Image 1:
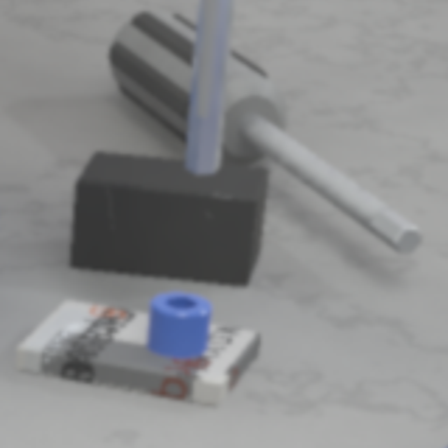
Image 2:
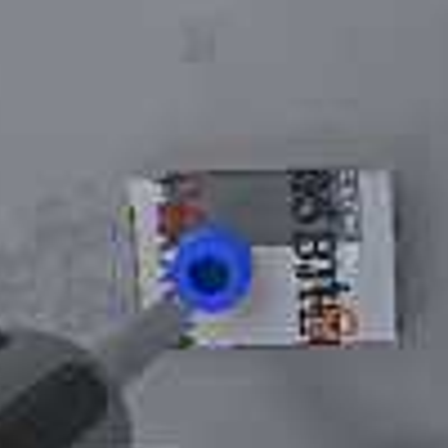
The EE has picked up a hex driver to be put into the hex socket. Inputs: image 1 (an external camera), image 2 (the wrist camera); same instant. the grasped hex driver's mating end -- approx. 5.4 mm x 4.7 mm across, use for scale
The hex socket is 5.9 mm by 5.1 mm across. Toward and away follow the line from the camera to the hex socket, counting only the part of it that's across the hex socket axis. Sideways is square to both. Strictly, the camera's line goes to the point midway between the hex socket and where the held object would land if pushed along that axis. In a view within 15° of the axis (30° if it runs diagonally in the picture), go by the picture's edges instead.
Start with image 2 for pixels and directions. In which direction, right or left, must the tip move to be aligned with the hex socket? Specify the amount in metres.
right, 0.0024 m

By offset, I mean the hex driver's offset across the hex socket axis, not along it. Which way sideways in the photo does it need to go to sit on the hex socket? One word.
right

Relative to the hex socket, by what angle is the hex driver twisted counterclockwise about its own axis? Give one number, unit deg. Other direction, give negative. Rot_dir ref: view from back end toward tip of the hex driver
-1.5

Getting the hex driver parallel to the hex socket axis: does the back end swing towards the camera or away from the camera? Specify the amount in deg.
away, 7.6°

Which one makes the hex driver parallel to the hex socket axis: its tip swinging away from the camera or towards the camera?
towards

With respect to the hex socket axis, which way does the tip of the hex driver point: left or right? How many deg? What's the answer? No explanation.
right, 5.7°

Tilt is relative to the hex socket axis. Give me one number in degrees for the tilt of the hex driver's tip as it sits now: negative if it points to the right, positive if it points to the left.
-5.7°

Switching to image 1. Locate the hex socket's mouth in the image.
[181, 303]

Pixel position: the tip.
[202, 168]

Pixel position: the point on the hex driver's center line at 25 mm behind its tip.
[215, 17]

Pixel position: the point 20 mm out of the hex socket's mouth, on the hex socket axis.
[192, 183]

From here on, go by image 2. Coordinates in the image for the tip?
[170, 317]

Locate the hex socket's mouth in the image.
[209, 276]

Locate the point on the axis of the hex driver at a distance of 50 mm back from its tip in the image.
[79, 390]

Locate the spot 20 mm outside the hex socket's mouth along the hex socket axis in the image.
[190, 322]

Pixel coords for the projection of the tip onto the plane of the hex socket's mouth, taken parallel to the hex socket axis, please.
[193, 264]

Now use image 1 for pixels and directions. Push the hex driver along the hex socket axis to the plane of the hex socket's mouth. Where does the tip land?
[189, 308]
